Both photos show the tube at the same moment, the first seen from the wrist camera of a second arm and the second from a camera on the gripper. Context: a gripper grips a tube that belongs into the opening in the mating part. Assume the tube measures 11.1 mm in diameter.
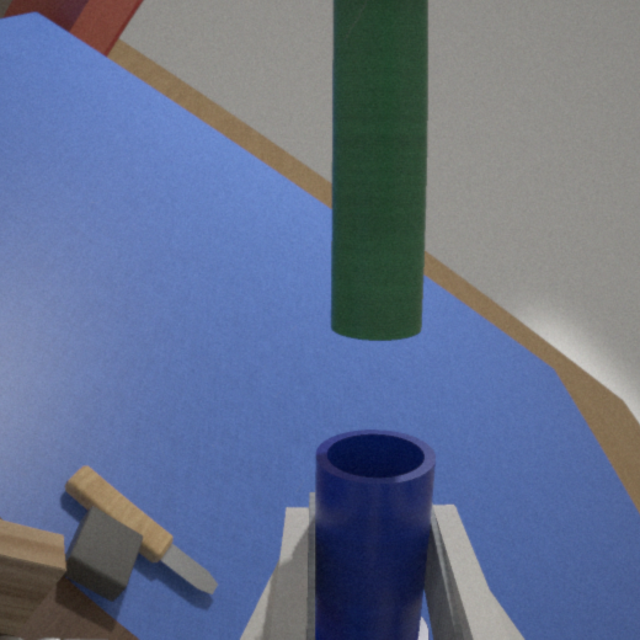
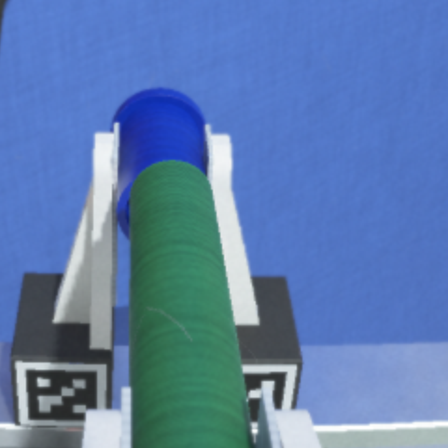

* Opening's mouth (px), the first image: [375, 454]
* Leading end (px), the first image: [376, 327]
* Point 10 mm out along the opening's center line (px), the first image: [378, 374]
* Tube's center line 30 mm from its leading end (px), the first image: [380, 76]
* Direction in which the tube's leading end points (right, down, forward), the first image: [-0.01, 0.98, 0.22]
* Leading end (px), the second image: [171, 198]
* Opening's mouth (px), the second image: [164, 212]
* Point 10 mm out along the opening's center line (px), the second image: [166, 244]
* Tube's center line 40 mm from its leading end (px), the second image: [185, 374]
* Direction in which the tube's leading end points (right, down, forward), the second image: [0.00, -0.33, 0.95]
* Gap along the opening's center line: 12.9 mm
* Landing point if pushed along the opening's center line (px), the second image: [168, 159]
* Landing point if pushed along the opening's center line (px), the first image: [373, 424]
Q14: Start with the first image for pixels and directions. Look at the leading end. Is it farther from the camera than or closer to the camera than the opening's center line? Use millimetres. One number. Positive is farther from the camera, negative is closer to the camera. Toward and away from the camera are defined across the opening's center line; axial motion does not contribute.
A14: 8.6
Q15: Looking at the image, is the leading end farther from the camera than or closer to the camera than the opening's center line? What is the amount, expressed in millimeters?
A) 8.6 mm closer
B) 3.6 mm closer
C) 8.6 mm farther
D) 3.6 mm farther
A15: C
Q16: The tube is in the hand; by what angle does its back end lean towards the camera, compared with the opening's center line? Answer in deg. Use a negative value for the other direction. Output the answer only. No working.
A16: 0.0
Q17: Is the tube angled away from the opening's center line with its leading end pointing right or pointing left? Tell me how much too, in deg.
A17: 0.0°
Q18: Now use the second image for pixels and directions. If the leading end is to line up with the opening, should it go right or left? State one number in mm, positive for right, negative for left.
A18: -1.2
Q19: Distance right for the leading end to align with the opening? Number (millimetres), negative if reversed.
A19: -1.2
